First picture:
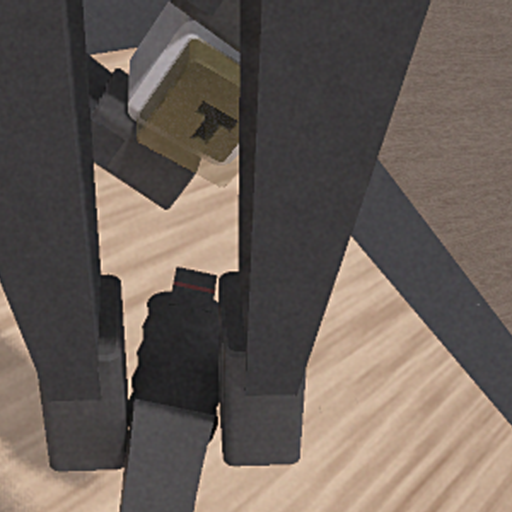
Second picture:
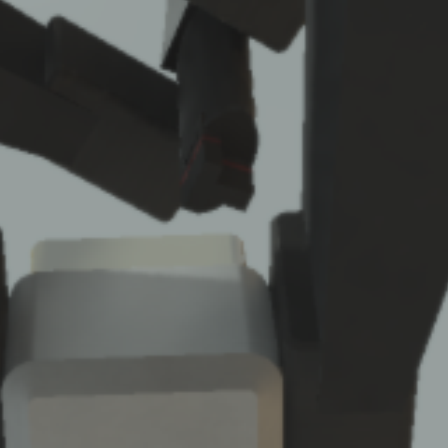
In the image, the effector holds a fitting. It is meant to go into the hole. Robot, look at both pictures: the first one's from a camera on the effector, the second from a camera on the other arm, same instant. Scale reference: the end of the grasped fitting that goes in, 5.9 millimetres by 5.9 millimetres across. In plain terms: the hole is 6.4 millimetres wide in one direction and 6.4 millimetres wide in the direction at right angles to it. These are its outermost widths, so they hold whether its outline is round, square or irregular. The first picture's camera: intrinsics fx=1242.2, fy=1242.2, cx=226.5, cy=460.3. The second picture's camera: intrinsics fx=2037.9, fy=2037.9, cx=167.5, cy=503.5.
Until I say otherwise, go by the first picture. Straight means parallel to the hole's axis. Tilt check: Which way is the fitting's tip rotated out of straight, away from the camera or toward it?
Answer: The tip is rotated 3° away from the camera.

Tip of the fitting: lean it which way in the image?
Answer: Left

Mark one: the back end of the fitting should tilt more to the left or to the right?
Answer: right

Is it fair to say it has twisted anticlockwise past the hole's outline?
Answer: Yes

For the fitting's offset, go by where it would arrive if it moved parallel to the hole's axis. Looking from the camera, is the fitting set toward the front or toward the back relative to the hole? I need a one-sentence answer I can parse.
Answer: It is set toward the back.

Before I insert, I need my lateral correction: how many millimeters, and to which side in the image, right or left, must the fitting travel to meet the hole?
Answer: 3.1 mm, right

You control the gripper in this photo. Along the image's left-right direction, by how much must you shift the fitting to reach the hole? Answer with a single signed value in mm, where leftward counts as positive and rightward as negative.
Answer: -3.1 mm

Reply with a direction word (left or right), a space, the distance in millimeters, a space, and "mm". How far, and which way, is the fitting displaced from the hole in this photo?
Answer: left 3.1 mm
